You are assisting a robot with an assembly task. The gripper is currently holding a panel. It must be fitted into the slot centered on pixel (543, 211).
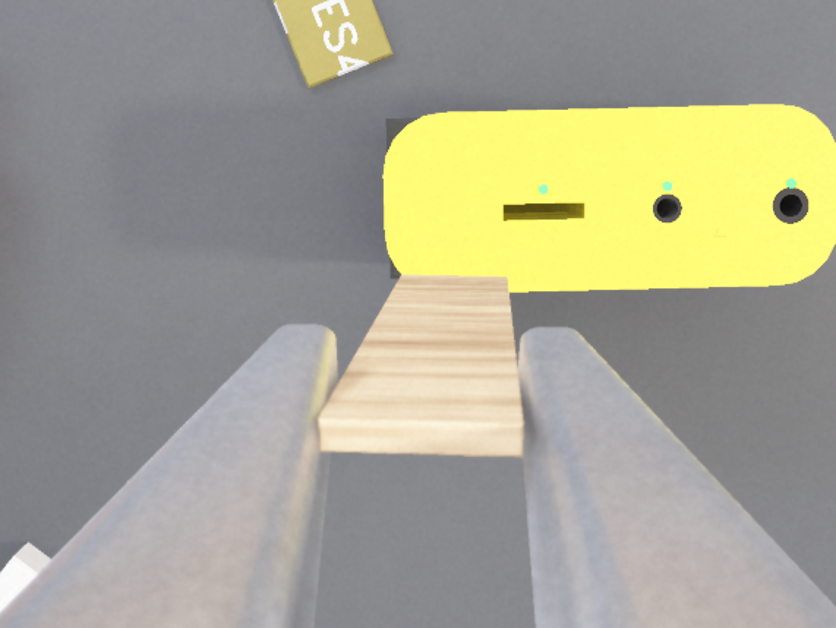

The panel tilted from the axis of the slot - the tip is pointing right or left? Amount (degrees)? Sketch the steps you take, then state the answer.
Tip at [454, 283]
50 mm back along its center line: [436, 363]
If it were straight, that would be at [466, 343]
The difference has a component of 29.5 px left
At about 9.99 px/mm, that's 29.5 / 9.99 = 3.0 mm
Its back end leans asin(3.0 / 50) = 3° that way, so its tip points right
Answer: Right, 3°
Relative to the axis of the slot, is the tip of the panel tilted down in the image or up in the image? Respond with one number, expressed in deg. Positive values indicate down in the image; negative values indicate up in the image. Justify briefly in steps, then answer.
Tip at [454, 283]
50 mm back along its center line: [436, 363]
If it were straight, that would be at [466, 343]
The difference has a component of 19.9 px down in the image
At about 9.86 px/mm, that's 19.9 / 9.86 = 2.0 mm
Its back end leans asin(2.0 / 50) = 2° that way, so its tip points up in the image
Answer: -2
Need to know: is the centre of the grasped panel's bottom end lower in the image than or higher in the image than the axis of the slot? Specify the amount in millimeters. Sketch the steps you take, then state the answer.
Tip at [454, 283], slot at [543, 211]
Gap along the axis ≈ 52.4 mm
Pushed straight in, it lands at [448, 252]
Its miss has a component of 41.3 px down in the image
Scale that way ≈ 4.98 px/mm
Offset = 41.3 / 4.98 = 8.3 mm
Answer: Lower, 8.3 mm
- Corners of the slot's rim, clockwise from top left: [502, 204], [584, 202], [584, 218], [502, 220]
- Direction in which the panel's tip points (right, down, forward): [0.06, -0.13, 0.99]
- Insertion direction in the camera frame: [0.00, -0.09, 1.00]
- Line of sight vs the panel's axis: 9°
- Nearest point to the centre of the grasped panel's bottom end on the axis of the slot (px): [583, 228]
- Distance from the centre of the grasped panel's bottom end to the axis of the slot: 20.8 mm
